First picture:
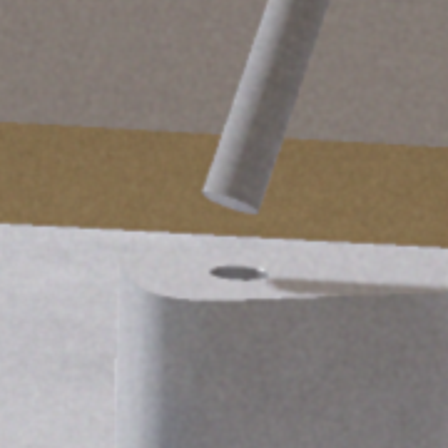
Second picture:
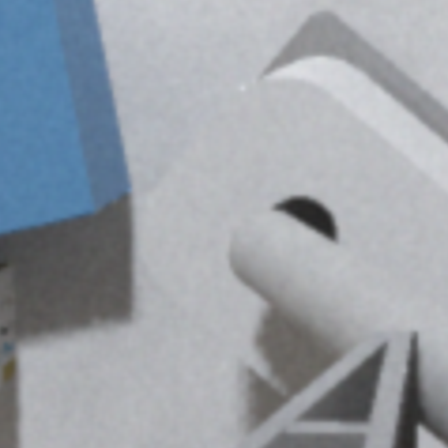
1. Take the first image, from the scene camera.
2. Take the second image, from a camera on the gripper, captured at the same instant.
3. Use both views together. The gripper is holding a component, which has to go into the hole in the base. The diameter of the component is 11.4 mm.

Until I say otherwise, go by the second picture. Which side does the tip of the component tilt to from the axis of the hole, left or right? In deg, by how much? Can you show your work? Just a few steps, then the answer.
Tip at (266, 249)
50 mm back along its center line: (404, 345)
If it were straight, that would be at (195, 338)
The difference has a component of 202.4 px right
At about 8.81 px/mm, that's 202.4 / 8.81 = 23.0 mm
Its back end leans asin(23.0 / 50) = 27° that way, so its tip points left
So: 27 deg left
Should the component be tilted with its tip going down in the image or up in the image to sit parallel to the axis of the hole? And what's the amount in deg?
3 deg down
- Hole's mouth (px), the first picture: (240, 272)
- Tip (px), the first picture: (230, 202)
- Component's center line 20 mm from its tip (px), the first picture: (263, 106)
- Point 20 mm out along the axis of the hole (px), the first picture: (243, 172)
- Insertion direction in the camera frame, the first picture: [-0.06, 0.93, 0.35]
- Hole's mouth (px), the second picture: (299, 236)
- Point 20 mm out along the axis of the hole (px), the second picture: (280, 262)
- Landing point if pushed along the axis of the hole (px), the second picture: (280, 231)
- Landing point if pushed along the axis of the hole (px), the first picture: (228, 274)
